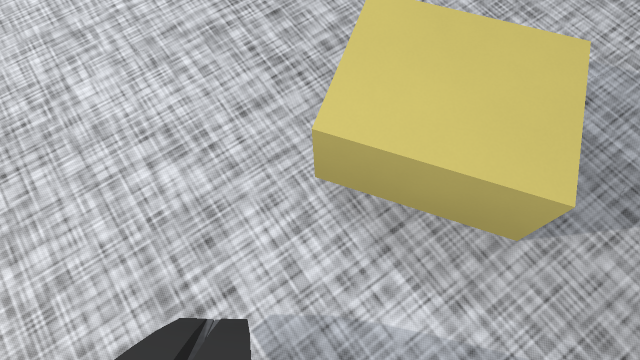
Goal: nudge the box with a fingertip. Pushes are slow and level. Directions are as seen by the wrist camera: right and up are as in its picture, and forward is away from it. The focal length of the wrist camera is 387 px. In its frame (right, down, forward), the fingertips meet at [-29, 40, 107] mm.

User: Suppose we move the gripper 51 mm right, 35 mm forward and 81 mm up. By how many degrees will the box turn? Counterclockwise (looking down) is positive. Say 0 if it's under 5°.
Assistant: -42

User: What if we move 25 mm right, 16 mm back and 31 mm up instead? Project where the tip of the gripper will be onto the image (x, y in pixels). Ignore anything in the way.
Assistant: [305, 219]

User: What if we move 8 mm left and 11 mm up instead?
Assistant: [187, 283]
